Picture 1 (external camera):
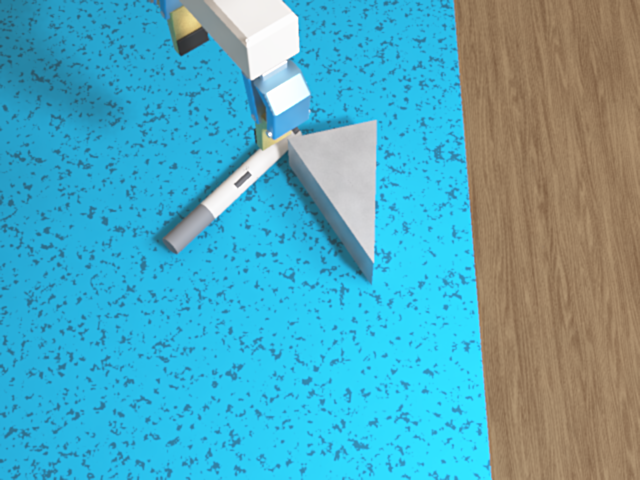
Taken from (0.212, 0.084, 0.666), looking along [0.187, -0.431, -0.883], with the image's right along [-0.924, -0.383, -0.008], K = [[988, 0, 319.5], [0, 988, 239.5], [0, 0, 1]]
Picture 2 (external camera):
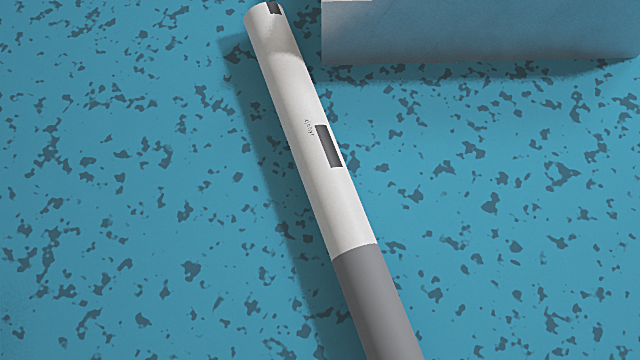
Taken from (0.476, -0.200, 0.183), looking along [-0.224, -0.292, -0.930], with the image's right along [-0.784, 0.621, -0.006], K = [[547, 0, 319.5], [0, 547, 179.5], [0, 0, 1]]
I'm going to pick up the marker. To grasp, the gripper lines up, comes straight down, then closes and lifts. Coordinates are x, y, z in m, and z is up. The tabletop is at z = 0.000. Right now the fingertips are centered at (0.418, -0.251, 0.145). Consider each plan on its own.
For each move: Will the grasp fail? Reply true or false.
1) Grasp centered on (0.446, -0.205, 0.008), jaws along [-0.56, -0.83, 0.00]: true
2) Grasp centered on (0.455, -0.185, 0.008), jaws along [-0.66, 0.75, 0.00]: true
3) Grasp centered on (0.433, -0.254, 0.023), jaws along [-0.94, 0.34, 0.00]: true
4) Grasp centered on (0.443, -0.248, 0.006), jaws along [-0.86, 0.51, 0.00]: false
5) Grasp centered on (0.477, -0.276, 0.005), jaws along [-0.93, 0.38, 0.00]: true
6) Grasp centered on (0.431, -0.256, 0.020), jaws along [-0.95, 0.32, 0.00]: true
